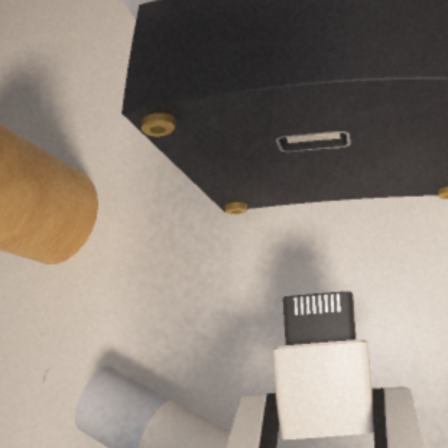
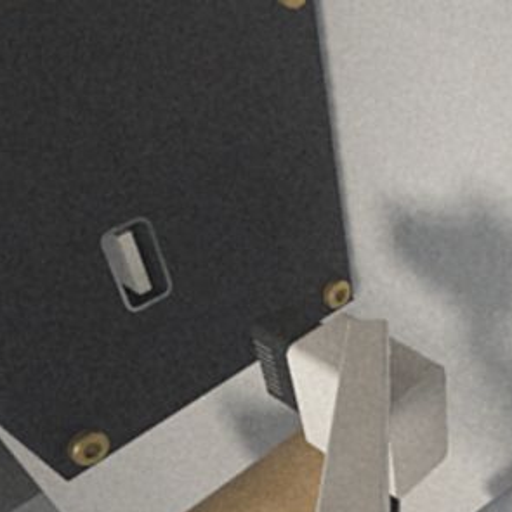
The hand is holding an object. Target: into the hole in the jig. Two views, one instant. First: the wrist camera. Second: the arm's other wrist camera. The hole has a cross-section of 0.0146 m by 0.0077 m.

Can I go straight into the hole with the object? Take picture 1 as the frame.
Yes. It's lined up and straight, so slide it straight in.
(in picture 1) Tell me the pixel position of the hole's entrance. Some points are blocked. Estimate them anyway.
[313, 141]
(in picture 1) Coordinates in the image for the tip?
[318, 295]
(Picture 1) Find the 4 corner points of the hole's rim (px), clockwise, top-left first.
[277, 138], [346, 132], [347, 145], [283, 151]
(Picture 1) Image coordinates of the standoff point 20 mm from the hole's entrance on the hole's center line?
[315, 227]
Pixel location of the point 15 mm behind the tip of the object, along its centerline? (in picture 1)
[323, 367]
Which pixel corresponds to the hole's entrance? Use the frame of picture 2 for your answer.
[138, 265]
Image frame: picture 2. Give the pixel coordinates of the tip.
[278, 349]
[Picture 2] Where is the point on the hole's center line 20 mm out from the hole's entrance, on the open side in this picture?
[215, 311]
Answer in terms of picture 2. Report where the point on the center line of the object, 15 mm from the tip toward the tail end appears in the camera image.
[349, 392]
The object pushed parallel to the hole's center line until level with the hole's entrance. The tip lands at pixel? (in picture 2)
[138, 265]
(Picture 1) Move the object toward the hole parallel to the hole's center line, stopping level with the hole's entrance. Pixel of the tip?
[313, 141]
